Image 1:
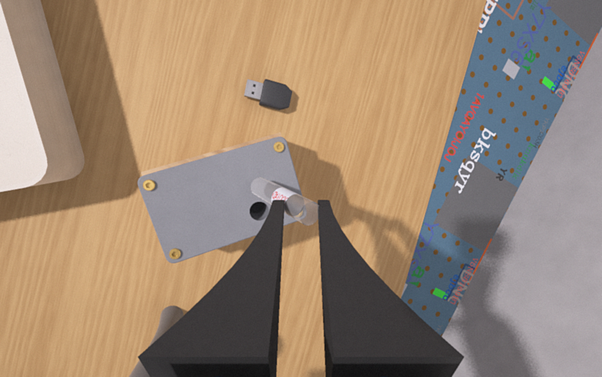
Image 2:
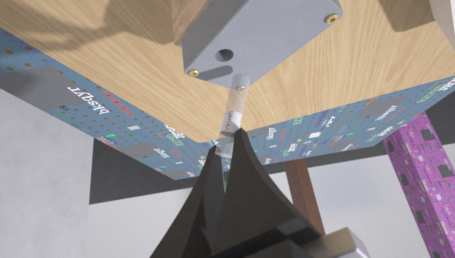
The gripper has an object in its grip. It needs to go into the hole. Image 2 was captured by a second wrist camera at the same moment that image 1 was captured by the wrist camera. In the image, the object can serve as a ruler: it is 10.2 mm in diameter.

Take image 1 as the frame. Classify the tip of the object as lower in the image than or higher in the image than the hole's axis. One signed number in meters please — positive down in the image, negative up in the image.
-0.0151
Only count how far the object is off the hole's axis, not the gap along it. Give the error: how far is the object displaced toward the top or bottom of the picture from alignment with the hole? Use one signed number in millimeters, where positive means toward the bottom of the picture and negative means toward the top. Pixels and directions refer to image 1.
-15.1 mm
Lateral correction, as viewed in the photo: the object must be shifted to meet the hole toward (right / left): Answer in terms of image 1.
Right
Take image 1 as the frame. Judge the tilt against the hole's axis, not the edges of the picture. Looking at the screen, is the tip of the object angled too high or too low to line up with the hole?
Too high
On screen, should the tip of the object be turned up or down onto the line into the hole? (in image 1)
down
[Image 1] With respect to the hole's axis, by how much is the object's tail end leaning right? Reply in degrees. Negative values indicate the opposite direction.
19.6
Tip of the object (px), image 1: (258, 186)
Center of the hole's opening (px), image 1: (259, 211)
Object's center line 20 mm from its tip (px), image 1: (276, 195)
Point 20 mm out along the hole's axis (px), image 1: (263, 218)
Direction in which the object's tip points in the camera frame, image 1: [-0.54, -0.24, 0.81]
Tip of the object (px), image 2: (241, 77)
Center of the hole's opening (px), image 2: (224, 55)
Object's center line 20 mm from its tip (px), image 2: (235, 107)
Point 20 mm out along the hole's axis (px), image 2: (229, 85)
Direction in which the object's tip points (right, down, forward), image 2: [0.22, -0.93, 0.30]
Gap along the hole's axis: 0.0082 m
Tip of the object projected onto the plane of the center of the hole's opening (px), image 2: (239, 66)
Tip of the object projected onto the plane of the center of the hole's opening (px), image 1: (257, 184)
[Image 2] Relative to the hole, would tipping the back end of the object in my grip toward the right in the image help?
Yes
